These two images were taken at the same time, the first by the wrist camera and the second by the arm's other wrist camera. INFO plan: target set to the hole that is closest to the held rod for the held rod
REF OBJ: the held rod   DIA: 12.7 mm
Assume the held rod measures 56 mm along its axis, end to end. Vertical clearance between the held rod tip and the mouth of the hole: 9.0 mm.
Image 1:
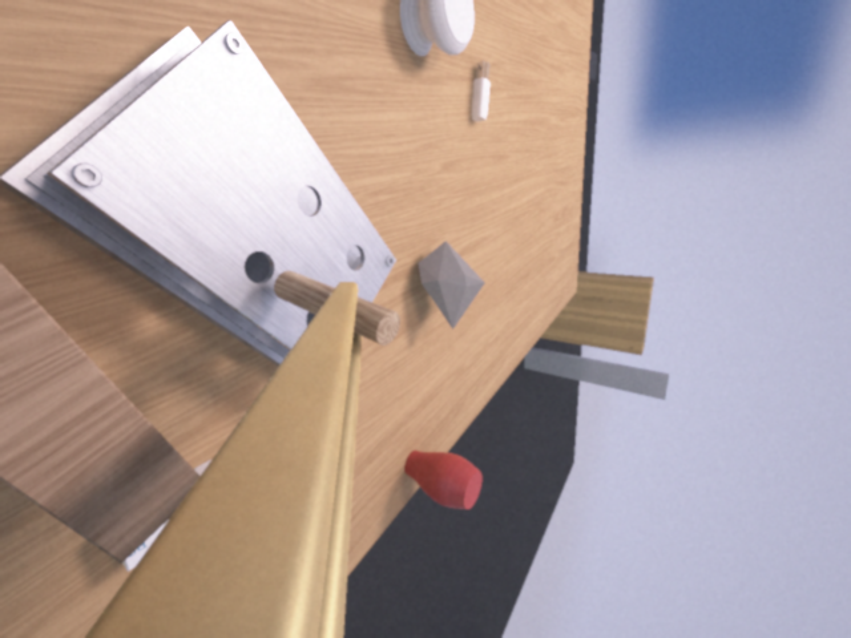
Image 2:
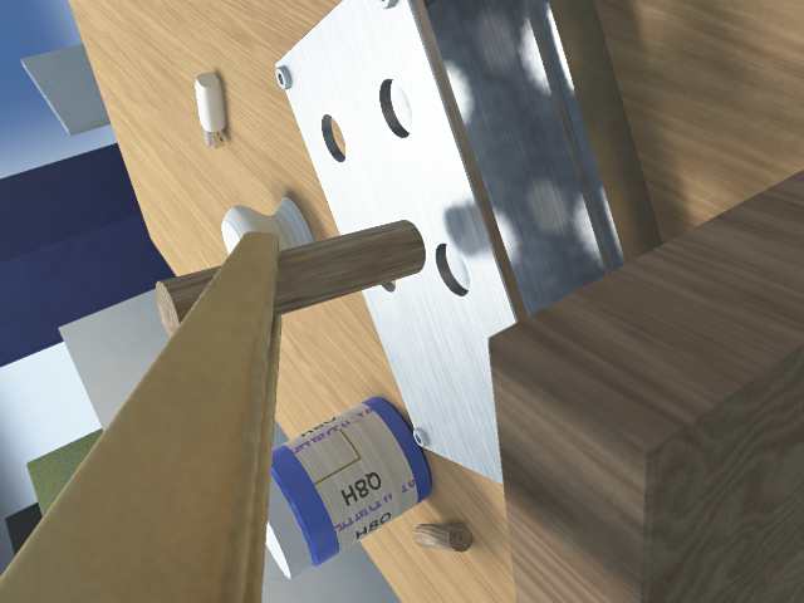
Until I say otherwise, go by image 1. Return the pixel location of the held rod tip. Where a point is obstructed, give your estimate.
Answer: (287, 285)
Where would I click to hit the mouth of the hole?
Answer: (259, 267)
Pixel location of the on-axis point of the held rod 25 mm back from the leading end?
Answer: (328, 302)
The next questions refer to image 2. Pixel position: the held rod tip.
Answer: (409, 246)
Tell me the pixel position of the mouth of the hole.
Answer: (452, 270)
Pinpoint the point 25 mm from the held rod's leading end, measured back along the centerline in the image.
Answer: (312, 273)
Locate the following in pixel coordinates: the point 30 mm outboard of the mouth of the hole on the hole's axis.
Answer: (342, 321)
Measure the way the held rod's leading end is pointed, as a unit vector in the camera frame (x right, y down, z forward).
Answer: [0.81, -0.27, 0.52]
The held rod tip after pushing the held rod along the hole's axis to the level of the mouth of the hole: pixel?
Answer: (441, 232)
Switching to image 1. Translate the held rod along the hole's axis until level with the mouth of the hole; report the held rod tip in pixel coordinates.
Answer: (274, 283)
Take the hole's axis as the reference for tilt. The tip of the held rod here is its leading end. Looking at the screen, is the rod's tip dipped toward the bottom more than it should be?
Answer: No
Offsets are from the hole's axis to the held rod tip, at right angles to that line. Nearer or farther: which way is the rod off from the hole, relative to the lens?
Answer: Farther
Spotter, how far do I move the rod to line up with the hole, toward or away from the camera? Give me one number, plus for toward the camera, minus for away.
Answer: +7.5 mm
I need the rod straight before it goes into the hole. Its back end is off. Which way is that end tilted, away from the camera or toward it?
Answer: Away from the camera.
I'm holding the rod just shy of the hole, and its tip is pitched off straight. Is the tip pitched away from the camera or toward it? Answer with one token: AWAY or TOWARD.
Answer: TOWARD
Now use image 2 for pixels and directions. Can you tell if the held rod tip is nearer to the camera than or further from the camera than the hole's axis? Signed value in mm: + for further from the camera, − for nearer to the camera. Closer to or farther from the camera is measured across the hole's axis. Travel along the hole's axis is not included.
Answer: -2.7
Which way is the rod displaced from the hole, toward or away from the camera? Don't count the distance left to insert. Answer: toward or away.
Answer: toward
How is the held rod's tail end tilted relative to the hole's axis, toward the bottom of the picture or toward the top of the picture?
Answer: Up
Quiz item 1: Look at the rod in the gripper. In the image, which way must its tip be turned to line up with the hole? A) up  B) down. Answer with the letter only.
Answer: A
